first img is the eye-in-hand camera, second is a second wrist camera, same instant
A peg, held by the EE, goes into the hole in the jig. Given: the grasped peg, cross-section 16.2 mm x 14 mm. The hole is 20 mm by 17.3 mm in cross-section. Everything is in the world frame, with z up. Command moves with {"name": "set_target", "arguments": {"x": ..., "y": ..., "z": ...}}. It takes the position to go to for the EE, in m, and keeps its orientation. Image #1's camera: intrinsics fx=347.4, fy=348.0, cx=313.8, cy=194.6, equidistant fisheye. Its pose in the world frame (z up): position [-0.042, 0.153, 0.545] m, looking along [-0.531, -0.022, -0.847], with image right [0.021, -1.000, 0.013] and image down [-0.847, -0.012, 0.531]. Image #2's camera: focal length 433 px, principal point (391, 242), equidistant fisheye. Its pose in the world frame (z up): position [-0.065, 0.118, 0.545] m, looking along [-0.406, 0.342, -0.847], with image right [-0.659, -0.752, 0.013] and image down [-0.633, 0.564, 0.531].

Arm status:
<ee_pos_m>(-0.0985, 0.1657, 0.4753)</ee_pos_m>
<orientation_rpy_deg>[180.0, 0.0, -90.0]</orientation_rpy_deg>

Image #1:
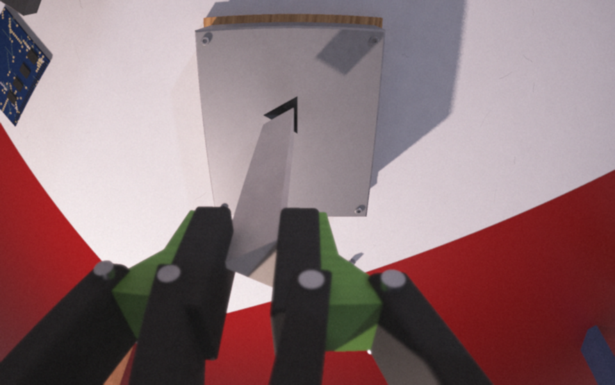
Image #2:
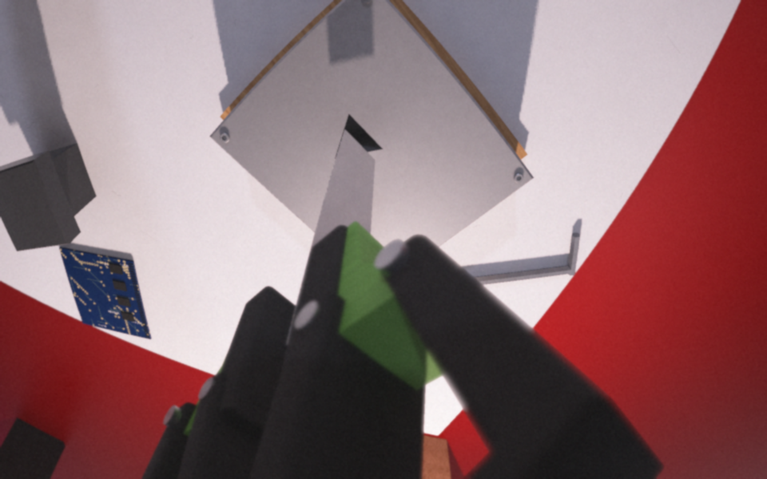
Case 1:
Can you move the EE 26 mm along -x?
{"name": "set_target", "arguments": {"x": -0.1245, "y": 0.1657, "z": 0.4753}}

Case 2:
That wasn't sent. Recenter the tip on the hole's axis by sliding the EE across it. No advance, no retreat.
{"name": "set_target", "arguments": {"x": -0.0995, "y": 0.1656, "z": 0.4753}}
